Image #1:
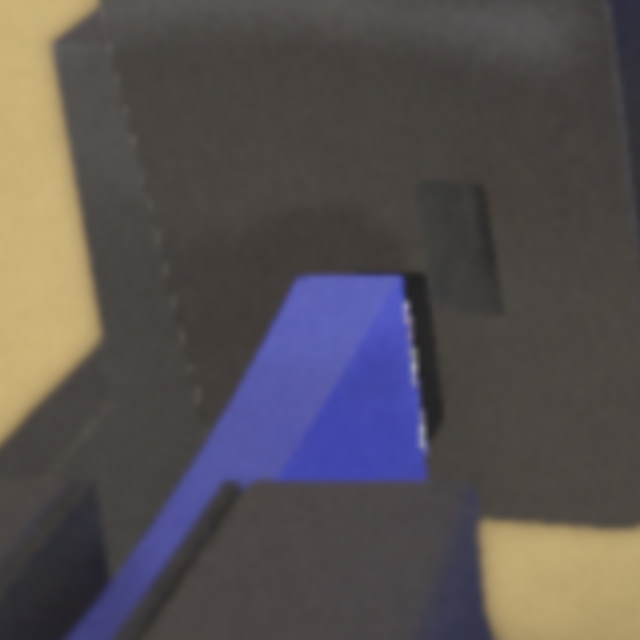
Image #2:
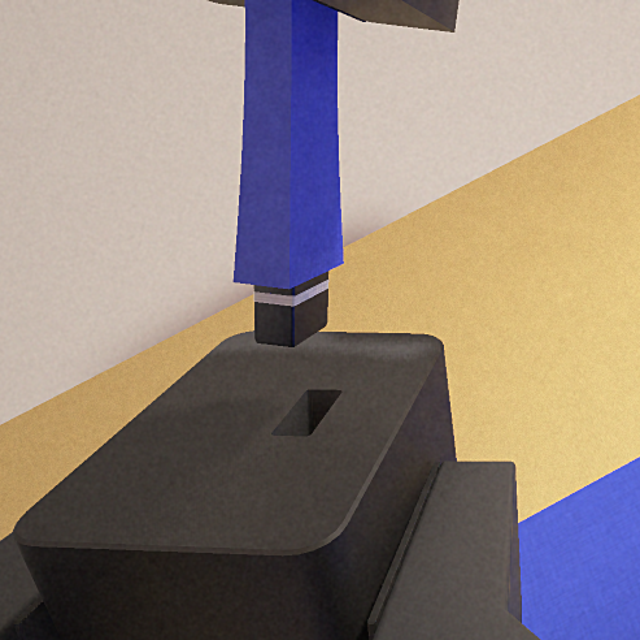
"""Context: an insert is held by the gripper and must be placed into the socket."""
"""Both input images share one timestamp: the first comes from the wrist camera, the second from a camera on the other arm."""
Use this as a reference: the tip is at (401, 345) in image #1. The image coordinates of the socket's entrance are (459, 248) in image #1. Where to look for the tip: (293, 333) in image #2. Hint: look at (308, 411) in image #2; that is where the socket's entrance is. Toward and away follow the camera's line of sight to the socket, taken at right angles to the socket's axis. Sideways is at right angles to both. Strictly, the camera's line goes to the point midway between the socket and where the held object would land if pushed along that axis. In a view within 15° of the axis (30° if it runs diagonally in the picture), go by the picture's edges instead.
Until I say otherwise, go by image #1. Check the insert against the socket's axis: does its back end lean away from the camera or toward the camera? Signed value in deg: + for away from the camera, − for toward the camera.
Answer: -13.1
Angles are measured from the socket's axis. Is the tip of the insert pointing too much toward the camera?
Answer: No
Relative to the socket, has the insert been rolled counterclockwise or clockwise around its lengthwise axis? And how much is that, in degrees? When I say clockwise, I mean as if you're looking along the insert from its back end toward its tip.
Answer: Counterclockwise, 1.6°
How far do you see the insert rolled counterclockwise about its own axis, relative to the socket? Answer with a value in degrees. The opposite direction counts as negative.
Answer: 1.6
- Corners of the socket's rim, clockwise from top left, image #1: (411, 178), (483, 183), (505, 316), (435, 311)
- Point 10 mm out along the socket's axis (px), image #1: (389, 364)
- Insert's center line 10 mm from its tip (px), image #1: (341, 442)
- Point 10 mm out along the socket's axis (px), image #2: (288, 320)
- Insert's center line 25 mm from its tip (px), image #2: (294, 52)
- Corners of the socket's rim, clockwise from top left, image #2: (307, 389), (343, 390), (309, 436), (269, 435)
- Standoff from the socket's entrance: 0.0085 m
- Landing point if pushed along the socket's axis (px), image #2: (309, 411)
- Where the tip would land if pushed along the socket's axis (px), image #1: (460, 247)
